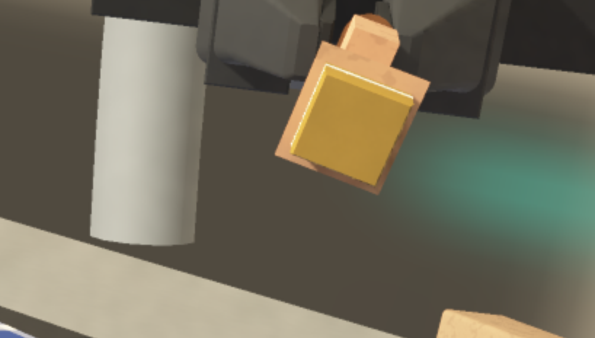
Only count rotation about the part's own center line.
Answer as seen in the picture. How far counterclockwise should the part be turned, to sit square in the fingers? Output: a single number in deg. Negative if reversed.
14
